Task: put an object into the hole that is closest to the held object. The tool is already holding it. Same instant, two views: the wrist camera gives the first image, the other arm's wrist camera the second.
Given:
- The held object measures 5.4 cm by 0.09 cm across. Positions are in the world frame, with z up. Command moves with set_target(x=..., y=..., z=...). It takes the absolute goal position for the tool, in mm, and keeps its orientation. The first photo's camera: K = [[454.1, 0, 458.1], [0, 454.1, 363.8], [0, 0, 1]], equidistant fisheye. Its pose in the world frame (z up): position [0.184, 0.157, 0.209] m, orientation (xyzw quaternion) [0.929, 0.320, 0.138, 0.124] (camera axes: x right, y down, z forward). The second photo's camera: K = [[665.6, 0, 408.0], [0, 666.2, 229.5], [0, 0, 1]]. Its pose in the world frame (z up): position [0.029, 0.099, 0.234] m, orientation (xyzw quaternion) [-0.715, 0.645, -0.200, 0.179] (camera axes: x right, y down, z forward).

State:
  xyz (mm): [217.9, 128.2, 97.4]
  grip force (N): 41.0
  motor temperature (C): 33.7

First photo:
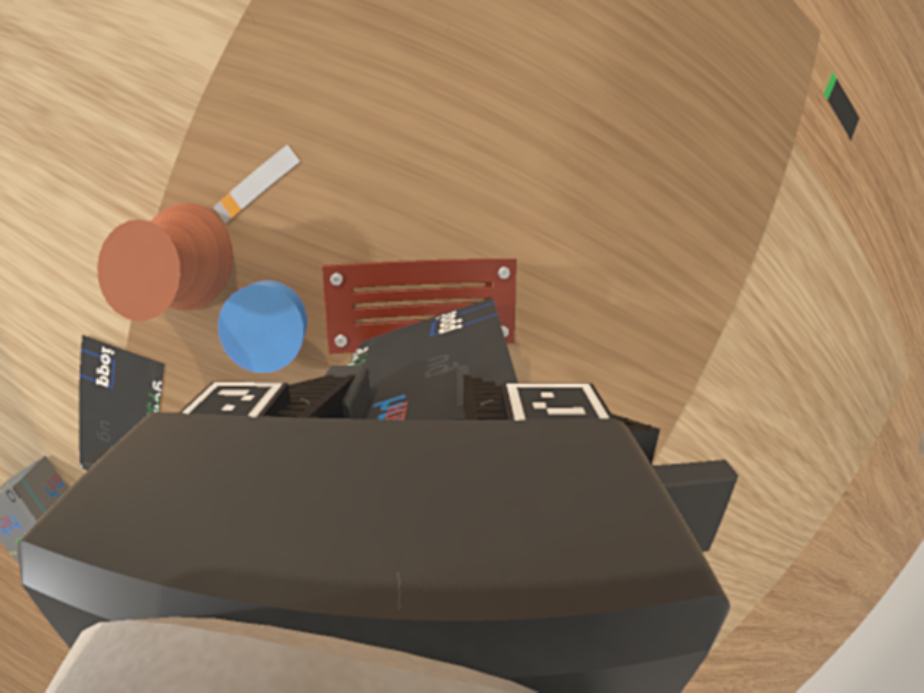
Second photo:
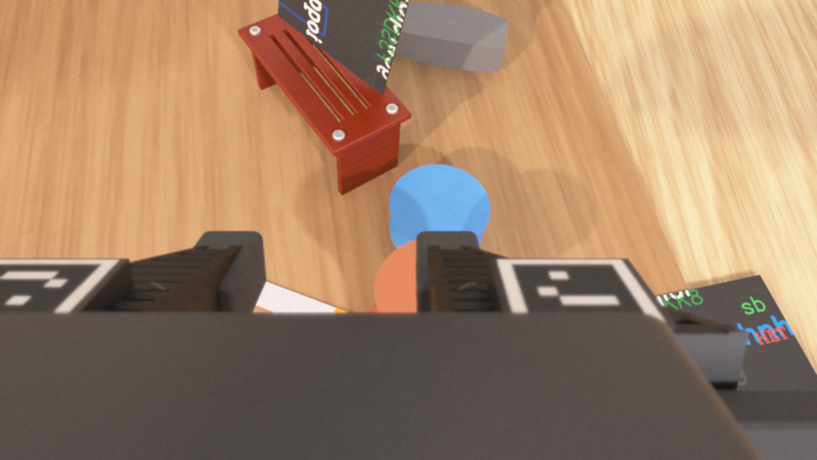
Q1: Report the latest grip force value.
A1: 41.0 N
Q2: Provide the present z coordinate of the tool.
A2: 97.4
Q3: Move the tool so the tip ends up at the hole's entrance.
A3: set_target(x=218.1, y=128.0, z=92.3)
